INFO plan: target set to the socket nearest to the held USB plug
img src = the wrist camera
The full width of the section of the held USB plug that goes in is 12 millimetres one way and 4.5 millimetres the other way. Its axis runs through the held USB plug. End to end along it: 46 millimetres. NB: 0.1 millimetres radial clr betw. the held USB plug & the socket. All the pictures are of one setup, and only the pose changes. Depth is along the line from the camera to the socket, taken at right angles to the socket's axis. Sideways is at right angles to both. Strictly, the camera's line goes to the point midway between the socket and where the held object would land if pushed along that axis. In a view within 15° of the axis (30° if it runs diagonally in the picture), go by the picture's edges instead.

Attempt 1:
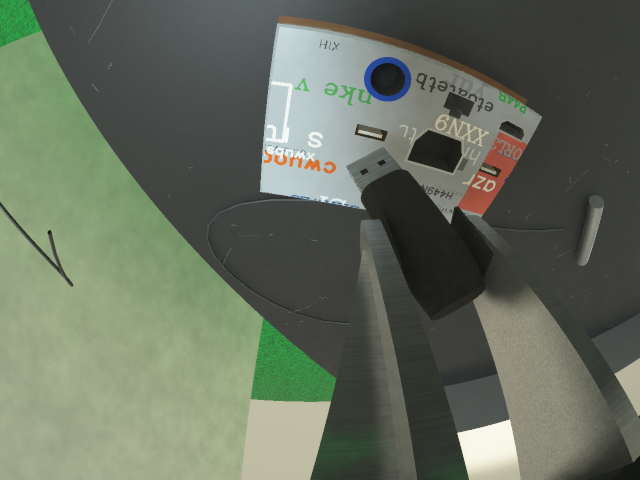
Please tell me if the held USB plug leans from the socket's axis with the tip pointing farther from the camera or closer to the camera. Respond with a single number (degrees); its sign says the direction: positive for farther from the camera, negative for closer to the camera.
-10.1

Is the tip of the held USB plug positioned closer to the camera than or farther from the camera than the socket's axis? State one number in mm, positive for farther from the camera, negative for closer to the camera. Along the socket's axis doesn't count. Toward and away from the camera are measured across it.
-5.1

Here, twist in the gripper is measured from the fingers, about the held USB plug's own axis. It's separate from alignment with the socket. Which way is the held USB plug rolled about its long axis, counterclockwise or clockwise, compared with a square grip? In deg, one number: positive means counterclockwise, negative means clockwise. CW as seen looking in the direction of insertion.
20.5
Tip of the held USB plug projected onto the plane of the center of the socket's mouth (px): (358, 123)
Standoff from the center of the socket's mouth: 29.7 mm

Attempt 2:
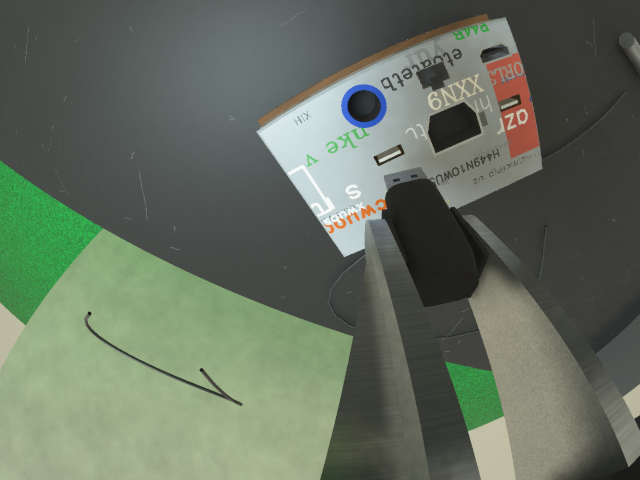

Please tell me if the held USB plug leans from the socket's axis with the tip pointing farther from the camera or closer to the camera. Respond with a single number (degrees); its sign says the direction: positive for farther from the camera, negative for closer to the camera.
2.0

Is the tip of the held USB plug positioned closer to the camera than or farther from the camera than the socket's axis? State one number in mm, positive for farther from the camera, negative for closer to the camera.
-2.1

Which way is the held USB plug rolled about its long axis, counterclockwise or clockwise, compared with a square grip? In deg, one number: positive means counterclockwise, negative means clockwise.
15.8
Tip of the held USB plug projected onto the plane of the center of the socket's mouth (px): (387, 150)
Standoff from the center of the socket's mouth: 26.7 mm

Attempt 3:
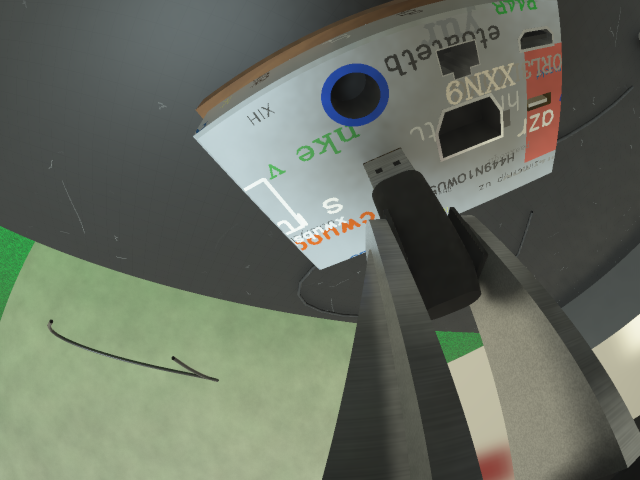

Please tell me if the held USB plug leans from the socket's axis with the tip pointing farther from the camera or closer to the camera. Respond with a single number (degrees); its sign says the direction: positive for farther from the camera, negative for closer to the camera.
-0.2

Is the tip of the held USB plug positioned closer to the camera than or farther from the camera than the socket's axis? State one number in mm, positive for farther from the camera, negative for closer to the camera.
-0.1

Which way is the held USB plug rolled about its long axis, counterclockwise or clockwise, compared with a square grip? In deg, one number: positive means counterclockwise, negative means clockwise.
23.0
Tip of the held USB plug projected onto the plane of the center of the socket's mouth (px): (383, 161)
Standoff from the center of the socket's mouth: 0.2 mm

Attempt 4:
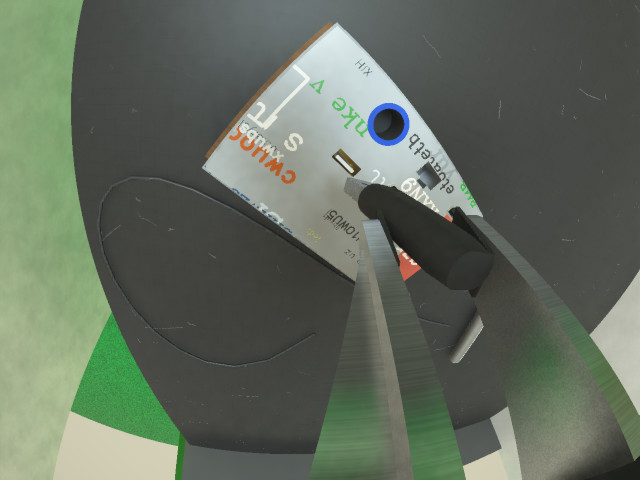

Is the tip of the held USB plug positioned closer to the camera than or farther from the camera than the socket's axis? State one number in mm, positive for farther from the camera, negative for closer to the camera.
0.0

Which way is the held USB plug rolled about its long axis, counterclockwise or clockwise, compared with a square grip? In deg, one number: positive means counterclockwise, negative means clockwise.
-20.3
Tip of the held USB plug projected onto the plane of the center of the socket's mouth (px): (347, 163)
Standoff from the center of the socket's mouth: 24.3 mm

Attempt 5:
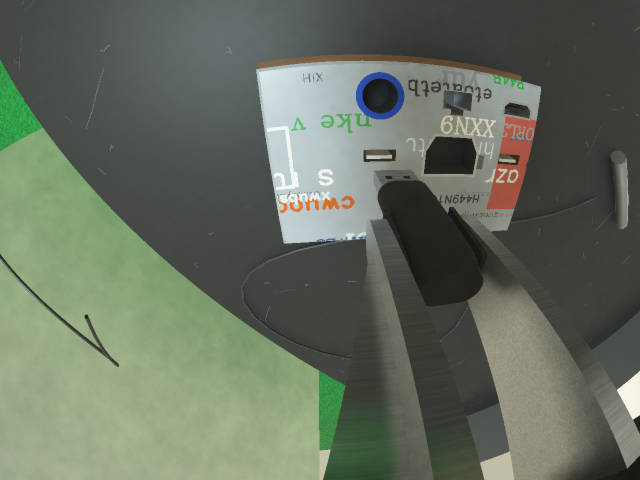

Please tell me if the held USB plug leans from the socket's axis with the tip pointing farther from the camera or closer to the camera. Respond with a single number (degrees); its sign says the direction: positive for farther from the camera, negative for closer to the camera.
0.0

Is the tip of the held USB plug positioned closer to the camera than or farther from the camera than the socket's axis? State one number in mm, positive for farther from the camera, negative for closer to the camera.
0.0

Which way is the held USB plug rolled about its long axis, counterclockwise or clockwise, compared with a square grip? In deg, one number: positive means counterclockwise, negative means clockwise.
0.0
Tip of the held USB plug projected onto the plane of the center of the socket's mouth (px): (379, 155)
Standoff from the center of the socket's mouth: 19.3 mm

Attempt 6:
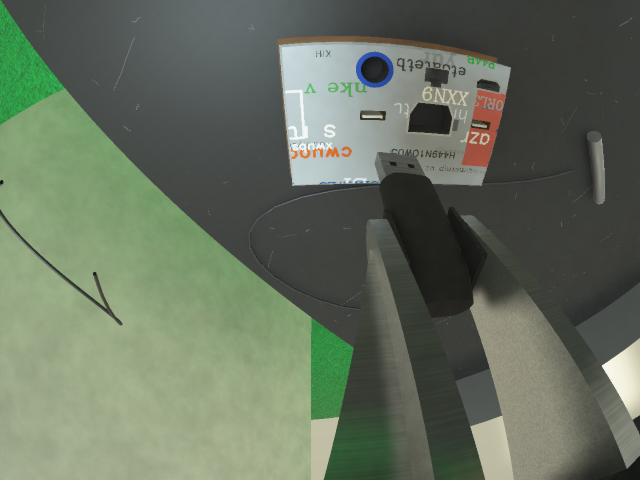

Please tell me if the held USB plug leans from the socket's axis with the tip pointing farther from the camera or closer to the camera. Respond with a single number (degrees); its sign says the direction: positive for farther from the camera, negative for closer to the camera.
-6.5

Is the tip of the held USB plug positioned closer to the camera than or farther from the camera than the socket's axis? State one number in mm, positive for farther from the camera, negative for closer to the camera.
-4.1

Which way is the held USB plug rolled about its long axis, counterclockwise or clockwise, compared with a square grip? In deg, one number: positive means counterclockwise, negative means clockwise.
-8.5
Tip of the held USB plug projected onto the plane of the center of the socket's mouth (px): (366, 109)
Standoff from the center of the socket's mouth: 53.5 mm
